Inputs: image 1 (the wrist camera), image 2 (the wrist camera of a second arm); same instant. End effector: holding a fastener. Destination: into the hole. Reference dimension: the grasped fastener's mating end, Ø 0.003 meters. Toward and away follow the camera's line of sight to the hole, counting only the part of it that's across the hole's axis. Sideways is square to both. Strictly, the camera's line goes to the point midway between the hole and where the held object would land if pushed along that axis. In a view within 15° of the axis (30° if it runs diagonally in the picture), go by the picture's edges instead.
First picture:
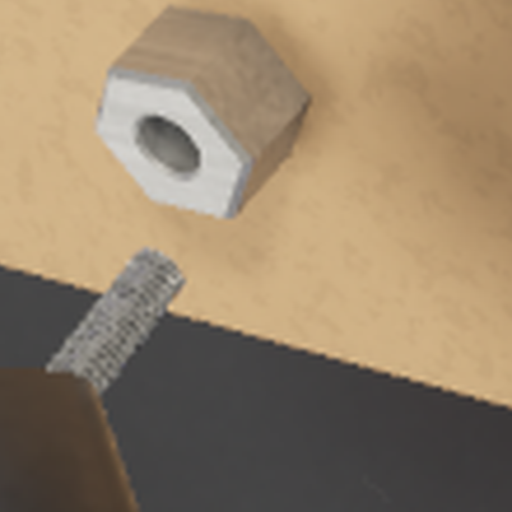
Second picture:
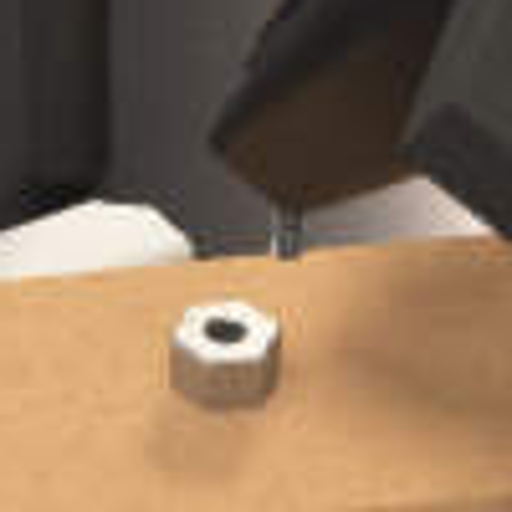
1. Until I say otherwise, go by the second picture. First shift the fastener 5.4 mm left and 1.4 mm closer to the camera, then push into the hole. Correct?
Not yet. Tilt the fastener's rear end 6.1° farther from the camera, pivoting on its tip. Then make that move, and guide it straight in.
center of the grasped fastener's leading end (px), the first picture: (161, 267)
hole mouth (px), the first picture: (167, 147)
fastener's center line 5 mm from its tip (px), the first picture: (105, 339)
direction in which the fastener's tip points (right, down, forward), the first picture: [0.57, -0.69, 0.45]
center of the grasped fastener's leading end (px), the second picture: (287, 251)
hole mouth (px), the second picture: (225, 330)
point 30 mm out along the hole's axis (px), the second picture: (232, 56)
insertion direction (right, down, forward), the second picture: [0.09, 0.83, 0.56]
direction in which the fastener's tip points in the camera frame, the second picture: [0.10, 0.76, 0.64]
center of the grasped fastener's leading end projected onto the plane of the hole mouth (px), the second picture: (284, 323)
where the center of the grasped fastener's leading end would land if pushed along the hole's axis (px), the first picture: (253, 165)

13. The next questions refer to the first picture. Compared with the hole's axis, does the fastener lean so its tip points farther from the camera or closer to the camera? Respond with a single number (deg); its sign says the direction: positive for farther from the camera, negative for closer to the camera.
-4.9

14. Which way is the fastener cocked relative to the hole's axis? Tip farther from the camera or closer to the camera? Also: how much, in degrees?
4.9° closer
